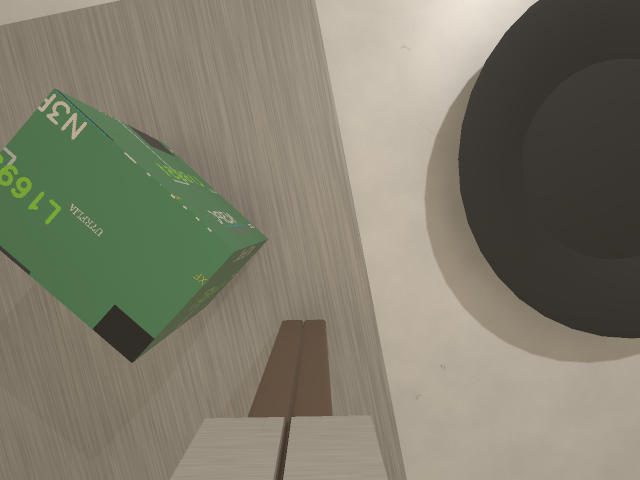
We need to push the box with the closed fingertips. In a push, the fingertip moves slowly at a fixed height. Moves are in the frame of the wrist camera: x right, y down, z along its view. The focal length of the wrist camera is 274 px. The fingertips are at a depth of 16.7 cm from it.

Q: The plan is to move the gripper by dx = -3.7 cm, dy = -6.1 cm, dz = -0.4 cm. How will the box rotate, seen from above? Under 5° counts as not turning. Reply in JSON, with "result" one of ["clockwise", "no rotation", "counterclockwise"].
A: {"result": "counterclockwise"}

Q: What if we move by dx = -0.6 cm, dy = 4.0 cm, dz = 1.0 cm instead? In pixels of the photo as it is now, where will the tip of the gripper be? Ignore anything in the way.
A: (296, 391)

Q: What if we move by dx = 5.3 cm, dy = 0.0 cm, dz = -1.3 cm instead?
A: (397, 343)

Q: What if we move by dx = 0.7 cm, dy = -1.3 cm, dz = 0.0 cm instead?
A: (314, 314)
